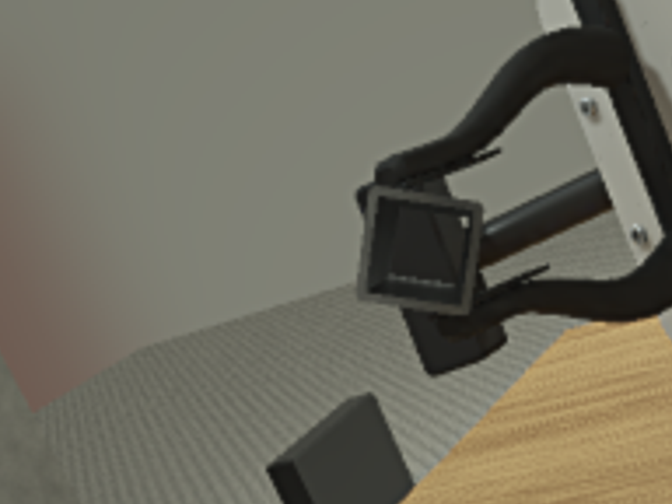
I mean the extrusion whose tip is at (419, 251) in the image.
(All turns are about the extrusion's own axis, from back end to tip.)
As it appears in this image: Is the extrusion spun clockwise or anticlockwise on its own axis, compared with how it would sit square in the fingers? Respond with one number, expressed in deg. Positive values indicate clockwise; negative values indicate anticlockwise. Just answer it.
31
